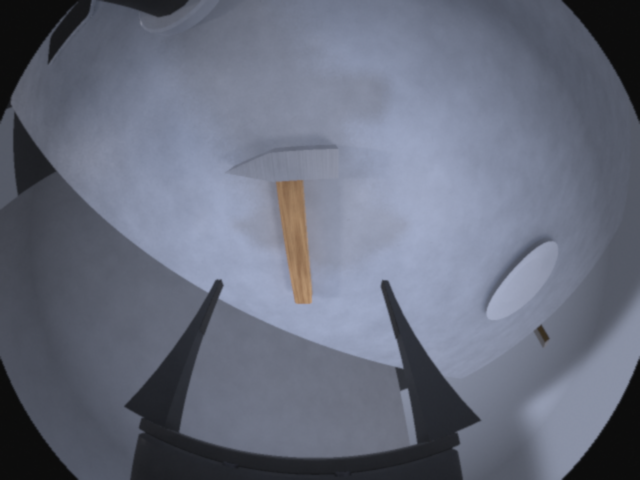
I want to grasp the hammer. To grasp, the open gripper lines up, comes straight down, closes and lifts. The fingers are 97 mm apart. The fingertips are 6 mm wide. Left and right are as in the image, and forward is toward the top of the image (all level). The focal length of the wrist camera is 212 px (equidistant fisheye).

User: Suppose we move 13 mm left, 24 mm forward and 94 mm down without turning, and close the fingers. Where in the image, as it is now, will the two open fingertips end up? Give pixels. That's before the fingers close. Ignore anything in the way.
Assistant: (240, 191) and (344, 188)

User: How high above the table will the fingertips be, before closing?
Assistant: 9 mm

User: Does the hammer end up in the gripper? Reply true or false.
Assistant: true

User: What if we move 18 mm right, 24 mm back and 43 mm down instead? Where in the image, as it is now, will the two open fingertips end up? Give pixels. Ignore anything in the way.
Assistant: (267, 267) and (384, 266)

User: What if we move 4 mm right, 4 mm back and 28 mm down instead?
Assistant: (242, 259) and (376, 258)

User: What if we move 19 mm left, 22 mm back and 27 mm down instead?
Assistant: (219, 276) and (342, 278)

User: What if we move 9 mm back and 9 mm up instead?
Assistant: (222, 302) and (381, 303)

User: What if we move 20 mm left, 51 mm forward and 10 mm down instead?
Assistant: (177, 201) and (353, 194)

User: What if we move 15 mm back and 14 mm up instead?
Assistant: (223, 314) and (381, 316)

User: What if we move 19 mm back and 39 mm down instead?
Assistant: (244, 265) and (365, 265)

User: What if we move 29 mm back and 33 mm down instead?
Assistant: (245, 279) and (365, 279)
